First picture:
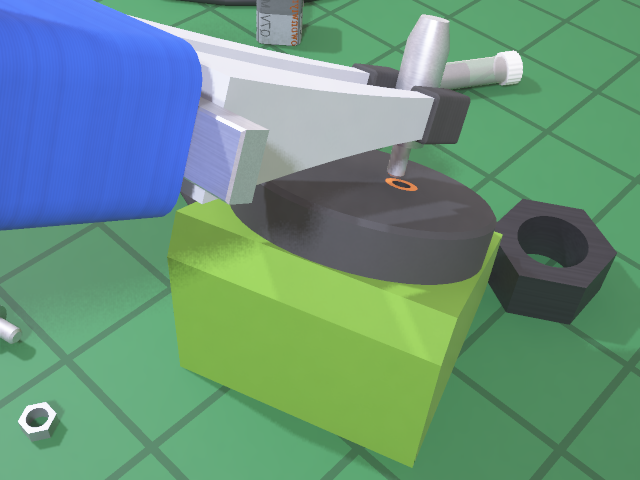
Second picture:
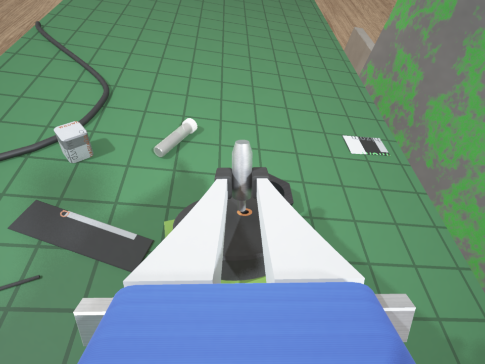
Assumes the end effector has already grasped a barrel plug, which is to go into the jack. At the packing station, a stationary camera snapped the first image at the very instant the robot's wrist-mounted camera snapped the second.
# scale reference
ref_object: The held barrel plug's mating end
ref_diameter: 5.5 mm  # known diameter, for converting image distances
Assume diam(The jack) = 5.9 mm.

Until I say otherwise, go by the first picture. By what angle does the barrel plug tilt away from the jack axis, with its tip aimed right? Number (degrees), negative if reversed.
+2

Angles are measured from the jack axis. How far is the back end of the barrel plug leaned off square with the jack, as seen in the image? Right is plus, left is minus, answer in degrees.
-2°

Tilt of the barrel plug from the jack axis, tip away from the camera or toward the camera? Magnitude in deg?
4° away
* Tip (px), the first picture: [394, 175]
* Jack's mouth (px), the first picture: [401, 184]
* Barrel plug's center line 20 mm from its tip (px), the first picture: [411, 112]
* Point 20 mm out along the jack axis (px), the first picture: [419, 121]
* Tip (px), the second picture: [241, 210]
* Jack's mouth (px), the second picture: [244, 212]
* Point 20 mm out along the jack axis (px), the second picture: [244, 184]
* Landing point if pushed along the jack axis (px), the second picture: [241, 213]
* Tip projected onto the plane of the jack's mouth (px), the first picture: [392, 182]
